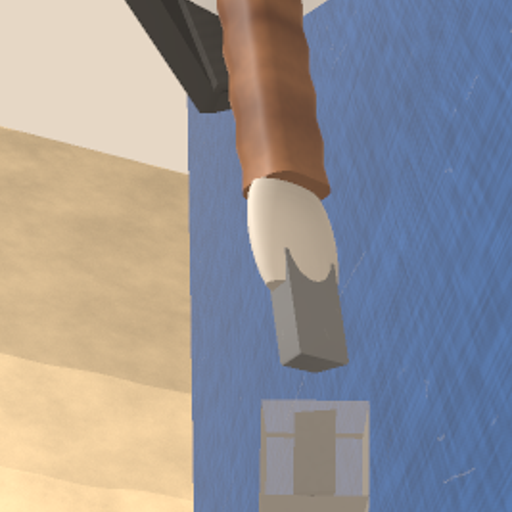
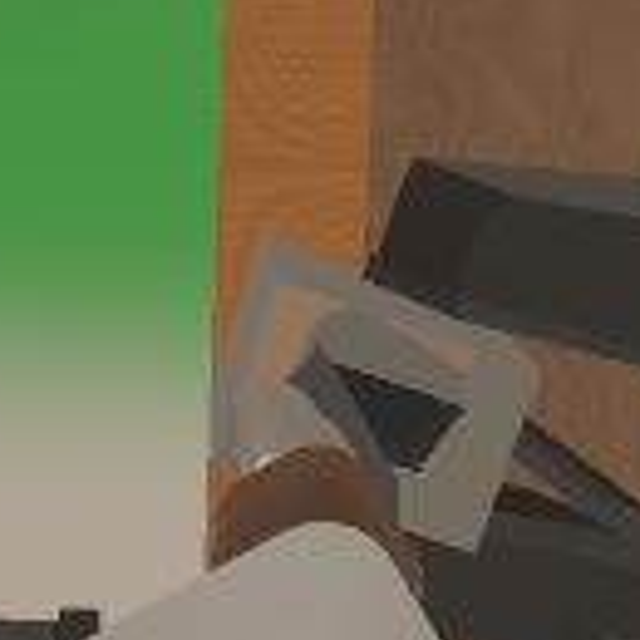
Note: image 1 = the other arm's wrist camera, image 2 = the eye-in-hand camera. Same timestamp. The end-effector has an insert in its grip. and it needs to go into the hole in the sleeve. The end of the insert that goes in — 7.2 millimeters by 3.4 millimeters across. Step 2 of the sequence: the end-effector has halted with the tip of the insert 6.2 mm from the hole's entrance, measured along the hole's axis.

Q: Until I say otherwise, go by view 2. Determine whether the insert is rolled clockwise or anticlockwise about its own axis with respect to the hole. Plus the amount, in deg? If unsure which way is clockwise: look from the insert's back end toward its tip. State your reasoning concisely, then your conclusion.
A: Across its tip, its midline runs from (293, 444) to (358, 408)
Matched to the hole, that would run from (313, 460) to (338, 392)
So it's rolled about 41° clockwise
Answer: Clockwise, 41°

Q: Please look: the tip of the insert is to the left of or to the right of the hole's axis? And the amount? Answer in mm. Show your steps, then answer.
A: Tip at (325, 426), hole at (377, 418)
Gap along the axis ≈ 6.2 mm
Pushed straight in, it lands at (319, 407)
Its miss has a component of 57.7 px to the left
Scale that way ≈ 21.3 px/mm
Offset = 57.7 / 21.3 = 2.7 mm
Answer: Left, 2.7 mm

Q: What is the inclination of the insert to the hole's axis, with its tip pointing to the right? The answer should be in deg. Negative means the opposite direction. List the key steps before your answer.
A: Tip at (325, 426)
20 mm back along its center line: (319, 574)
If it were straight, that would be at (350, 503)
The difference has a component of 31.0 px to the left
At about 25.93 px/mm, that's 31.0 / 25.93 = 1.2 mm
Its back end leans asin(1.2 / 20) = 3° that way, so its tip points to the right
Answer: 3

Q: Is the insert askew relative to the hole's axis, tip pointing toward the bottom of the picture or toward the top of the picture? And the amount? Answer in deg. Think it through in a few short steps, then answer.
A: Tip at (325, 426)
20 mm back along its center line: (319, 574)
If it were straight, that would be at (350, 503)
The difference has a component of 71.2 px toward the bottom of the picture
At about 25.52 px/mm, that's 71.2 / 25.52 = 2.8 mm
Its back end leans asin(2.8 / 20) = 8° that way, so its tip points toward the top of the picture
Answer: Up, 8°

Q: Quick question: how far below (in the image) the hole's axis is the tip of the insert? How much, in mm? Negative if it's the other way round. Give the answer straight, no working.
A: -0.5
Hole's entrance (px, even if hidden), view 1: (315, 420)
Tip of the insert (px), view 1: (311, 364)
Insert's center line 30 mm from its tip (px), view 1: (270, 76)
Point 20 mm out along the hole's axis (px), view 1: (317, 213)
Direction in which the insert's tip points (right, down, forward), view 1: [0.14, 0.97, -0.19]
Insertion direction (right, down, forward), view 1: [-0.02, 0.98, -0.18]
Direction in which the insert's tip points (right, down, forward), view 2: [0.02, -0.33, 0.94]
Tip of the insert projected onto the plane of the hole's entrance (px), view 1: (310, 427)
